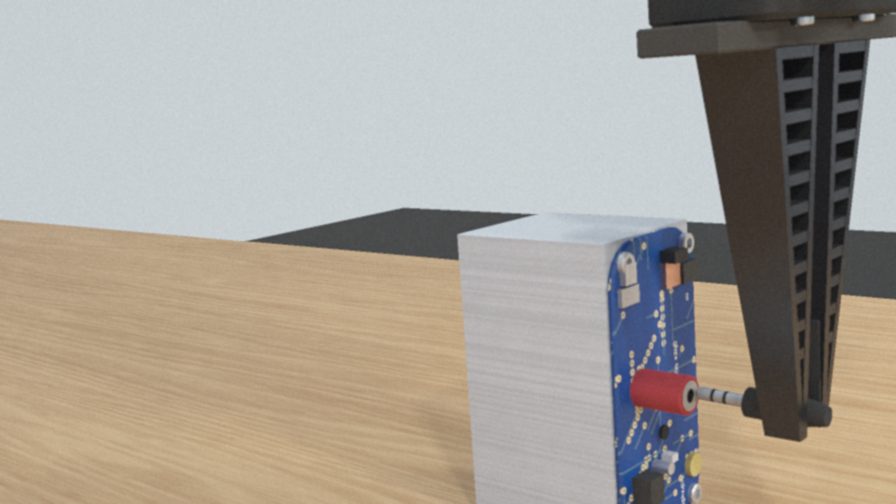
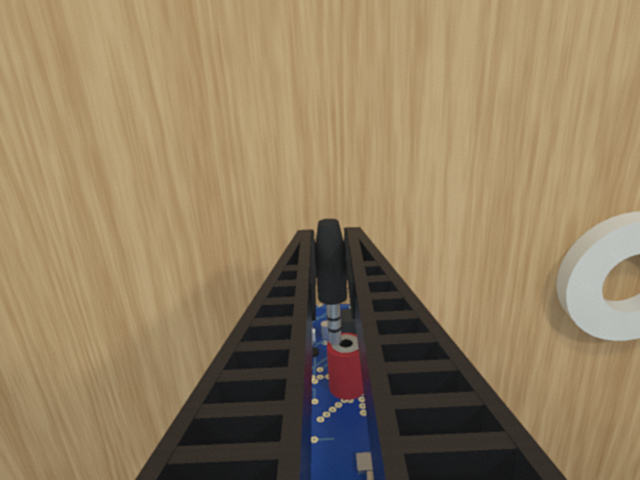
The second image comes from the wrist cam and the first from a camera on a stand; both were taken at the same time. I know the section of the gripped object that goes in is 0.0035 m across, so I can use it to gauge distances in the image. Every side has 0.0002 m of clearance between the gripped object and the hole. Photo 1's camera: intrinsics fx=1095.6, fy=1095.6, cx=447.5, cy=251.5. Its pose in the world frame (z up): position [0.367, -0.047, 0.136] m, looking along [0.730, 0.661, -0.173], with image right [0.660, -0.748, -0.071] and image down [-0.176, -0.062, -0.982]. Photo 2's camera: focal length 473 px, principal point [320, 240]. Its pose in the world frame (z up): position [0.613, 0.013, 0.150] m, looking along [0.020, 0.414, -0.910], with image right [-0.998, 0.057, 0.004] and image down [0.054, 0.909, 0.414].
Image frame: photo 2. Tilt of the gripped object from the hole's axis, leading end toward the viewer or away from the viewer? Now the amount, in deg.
toward, 1°
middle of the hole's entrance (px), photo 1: [690, 395]
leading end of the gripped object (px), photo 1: [698, 392]
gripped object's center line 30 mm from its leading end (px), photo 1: [808, 413]
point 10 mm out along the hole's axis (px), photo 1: [725, 401]
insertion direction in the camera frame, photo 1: [-0.75, -0.06, 0.66]
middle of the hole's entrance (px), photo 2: [345, 343]
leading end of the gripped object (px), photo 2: [335, 342]
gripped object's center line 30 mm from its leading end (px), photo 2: [329, 240]
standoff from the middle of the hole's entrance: 0.7 mm
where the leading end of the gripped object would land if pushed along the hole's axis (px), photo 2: [335, 344]
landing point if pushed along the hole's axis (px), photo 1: [695, 392]
